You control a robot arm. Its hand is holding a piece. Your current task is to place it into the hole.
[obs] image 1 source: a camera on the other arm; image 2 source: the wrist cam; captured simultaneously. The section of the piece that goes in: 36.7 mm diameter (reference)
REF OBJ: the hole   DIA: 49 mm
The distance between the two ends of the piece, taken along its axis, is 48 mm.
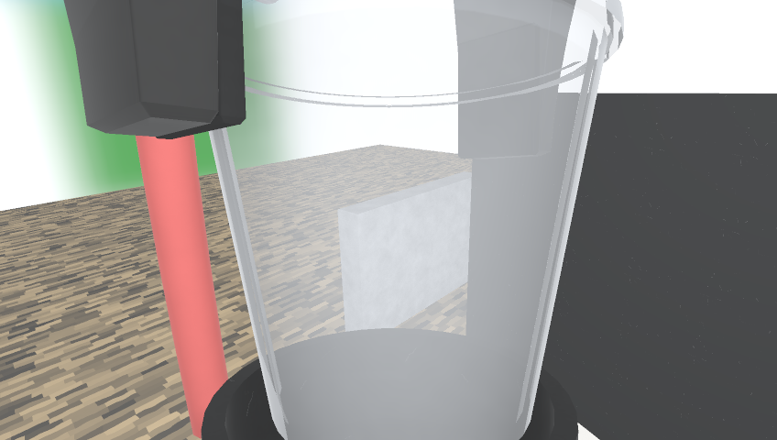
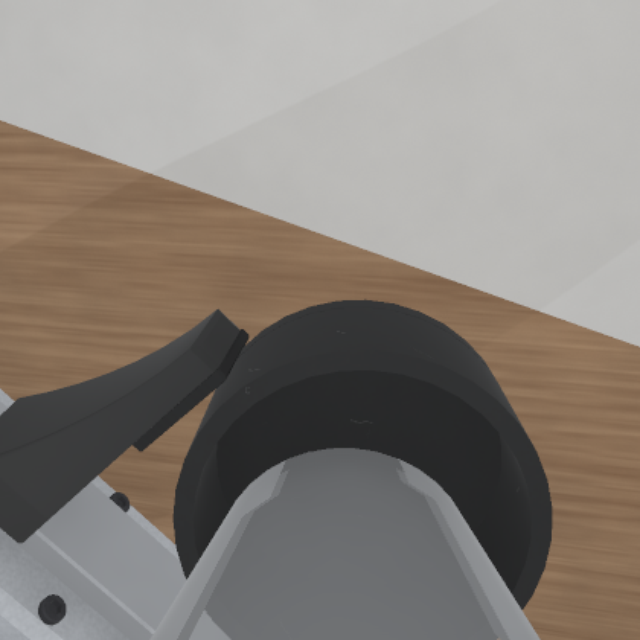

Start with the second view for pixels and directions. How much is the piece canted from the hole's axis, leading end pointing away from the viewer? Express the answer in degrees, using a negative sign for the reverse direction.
0.0

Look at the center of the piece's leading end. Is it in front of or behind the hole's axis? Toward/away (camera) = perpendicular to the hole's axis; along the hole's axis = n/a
behind

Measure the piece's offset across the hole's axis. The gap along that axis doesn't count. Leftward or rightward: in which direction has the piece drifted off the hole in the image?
Leftward

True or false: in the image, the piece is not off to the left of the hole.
False
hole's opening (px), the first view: x=390, y=387
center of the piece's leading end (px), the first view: x=400, y=390
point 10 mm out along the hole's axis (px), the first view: x=389, y=326
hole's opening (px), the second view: x=361, y=528
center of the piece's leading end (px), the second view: x=344, y=564
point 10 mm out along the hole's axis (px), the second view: x=363, y=574
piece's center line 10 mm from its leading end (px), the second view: x=344, y=614
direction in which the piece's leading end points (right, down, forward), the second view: [0.03, -0.22, 0.97]
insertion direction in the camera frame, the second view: [0.03, -0.22, 0.97]
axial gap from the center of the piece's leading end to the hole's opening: 2 mm
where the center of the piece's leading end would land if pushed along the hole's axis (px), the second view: x=344, y=556
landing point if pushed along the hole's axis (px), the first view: x=400, y=403

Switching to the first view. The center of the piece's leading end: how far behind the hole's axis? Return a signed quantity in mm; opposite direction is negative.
-5

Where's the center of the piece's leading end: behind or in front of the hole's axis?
in front
